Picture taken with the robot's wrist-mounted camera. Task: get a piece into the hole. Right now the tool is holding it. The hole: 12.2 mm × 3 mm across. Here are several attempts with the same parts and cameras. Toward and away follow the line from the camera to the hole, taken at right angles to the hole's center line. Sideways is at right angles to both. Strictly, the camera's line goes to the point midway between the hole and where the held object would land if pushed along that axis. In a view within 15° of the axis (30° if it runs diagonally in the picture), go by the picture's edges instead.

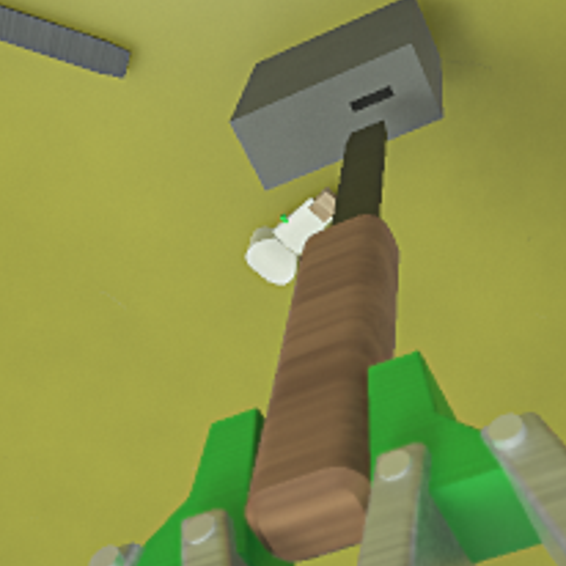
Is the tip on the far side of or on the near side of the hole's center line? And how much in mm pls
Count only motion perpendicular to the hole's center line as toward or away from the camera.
0.0 mm
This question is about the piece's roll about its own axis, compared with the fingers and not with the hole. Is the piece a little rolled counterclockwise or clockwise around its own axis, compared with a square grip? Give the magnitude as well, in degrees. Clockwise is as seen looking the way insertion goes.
0°
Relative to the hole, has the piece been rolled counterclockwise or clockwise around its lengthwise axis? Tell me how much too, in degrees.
0°
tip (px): (367, 127)
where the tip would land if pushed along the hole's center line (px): (371, 99)
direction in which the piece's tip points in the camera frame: [0.06, -0.51, 0.86]
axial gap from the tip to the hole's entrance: 22.2 mm

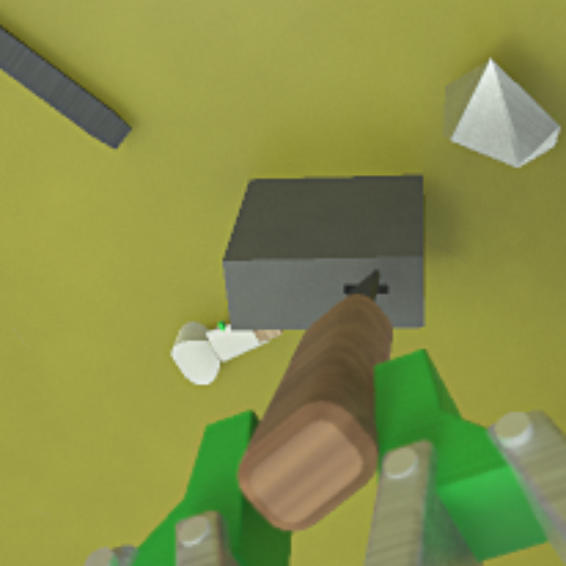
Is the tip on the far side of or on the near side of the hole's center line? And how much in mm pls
near side, 5.6 mm
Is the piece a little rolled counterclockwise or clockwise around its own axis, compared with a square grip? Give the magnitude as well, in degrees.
counterclockwise, 18°
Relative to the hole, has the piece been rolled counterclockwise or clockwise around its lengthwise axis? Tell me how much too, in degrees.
counterclockwise, 38°
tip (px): (364, 280)
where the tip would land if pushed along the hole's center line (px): (365, 271)
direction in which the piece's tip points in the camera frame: [0.06, -0.22, 0.97]
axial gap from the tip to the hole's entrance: 5.1 mm

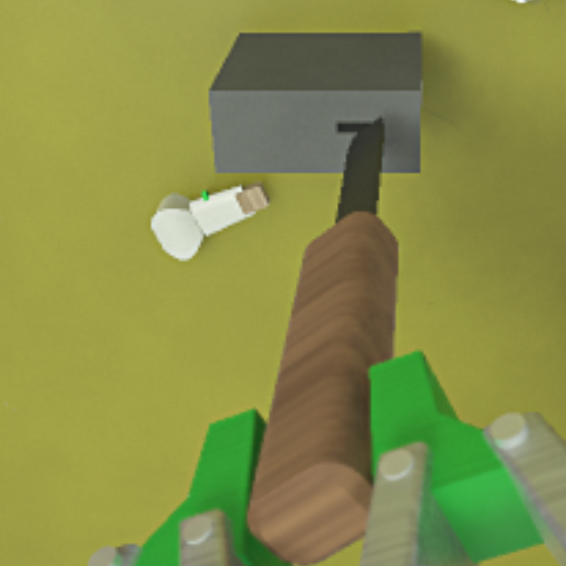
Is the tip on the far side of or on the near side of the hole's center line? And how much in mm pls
near side, 2.4 mm
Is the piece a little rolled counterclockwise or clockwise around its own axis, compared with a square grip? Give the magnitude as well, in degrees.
counterclockwise, 14°
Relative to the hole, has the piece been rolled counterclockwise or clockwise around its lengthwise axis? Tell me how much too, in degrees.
counterclockwise, 38°
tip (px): (367, 127)
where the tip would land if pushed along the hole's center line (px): (369, 119)
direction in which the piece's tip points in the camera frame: [0.06, -0.51, 0.86]
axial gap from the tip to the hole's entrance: 5.9 mm

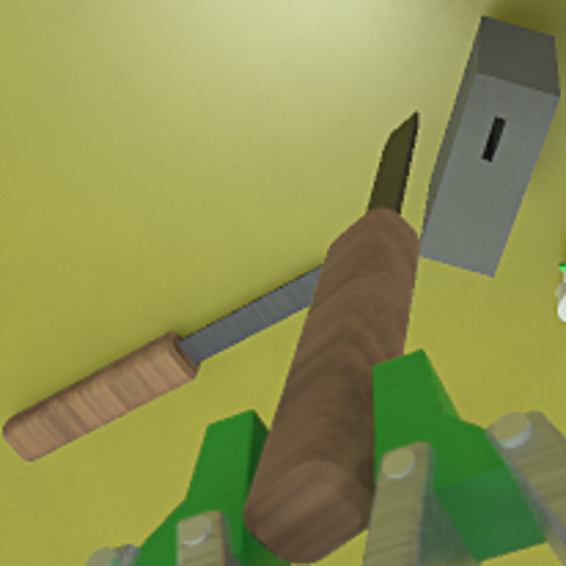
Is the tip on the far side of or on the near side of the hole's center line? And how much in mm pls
near side, 5.2 mm
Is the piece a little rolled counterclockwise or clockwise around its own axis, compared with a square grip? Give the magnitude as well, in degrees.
counterclockwise, 20°
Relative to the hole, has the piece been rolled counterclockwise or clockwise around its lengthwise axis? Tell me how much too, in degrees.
clockwise, 31°
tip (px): (404, 123)
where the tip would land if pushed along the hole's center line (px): (407, 109)
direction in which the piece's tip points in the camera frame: [0.13, -0.52, 0.85]
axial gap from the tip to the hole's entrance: 10.5 mm

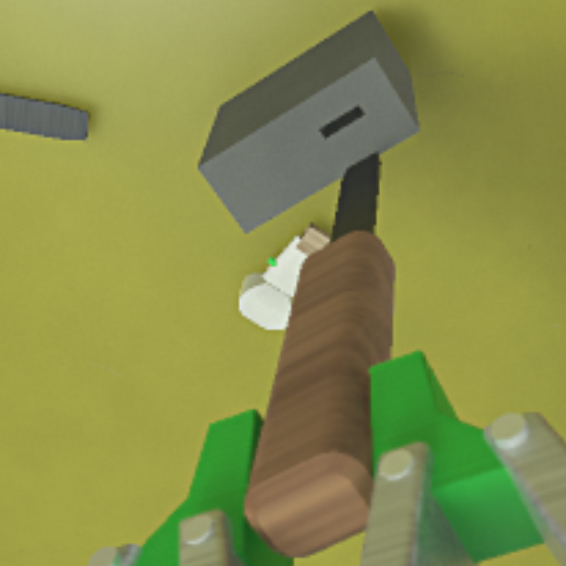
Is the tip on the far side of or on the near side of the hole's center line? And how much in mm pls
far side, 9.0 mm
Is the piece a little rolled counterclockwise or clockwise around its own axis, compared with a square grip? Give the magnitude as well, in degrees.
counterclockwise, 7°
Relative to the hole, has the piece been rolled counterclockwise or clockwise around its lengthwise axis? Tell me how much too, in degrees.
clockwise, 1°
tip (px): (363, 160)
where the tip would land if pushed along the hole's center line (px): (362, 156)
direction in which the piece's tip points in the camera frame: [0.05, -0.45, 0.89]
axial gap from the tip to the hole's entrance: 3.7 mm

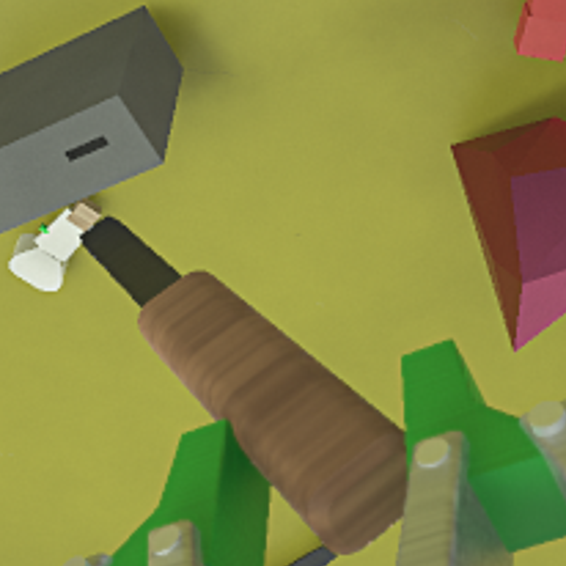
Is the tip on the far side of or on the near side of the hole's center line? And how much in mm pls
far side, 6.7 mm
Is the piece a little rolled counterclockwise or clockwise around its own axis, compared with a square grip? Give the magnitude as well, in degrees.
counterclockwise, 2°
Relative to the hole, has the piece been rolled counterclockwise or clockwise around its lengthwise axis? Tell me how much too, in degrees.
0°
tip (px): (94, 226)
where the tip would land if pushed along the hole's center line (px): (107, 177)
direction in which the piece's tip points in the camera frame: [-0.44, -0.33, 0.83]
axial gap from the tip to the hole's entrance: 22.8 mm

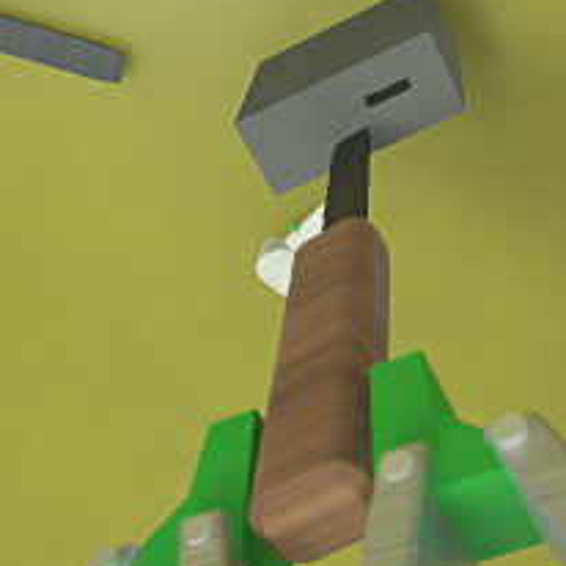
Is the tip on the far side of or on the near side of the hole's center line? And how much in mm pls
far side, 11.9 mm
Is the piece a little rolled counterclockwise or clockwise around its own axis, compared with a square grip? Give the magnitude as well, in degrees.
counterclockwise, 8°
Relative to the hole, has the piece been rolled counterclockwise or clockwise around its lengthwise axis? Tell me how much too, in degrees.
counterclockwise, 6°
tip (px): (352, 136)
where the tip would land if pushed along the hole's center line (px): (352, 135)
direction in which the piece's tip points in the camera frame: [0.03, -0.50, 0.87]
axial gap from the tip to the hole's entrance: 0.5 mm

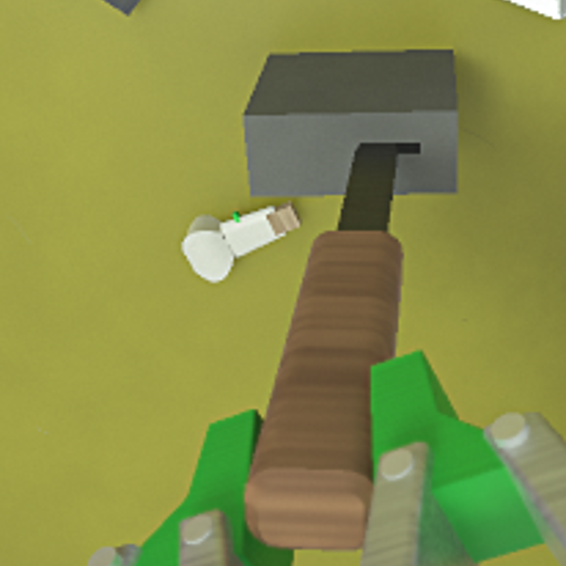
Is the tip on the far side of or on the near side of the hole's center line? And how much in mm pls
near side, 1.0 mm
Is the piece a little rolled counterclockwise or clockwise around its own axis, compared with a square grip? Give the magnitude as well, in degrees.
clockwise, 24°
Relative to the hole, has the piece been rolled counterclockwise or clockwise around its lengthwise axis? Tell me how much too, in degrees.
clockwise, 2°
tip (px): (378, 144)
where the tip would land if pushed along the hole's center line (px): (378, 143)
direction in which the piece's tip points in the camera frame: [0.08, -0.48, 0.87]
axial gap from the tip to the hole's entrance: 0.5 mm
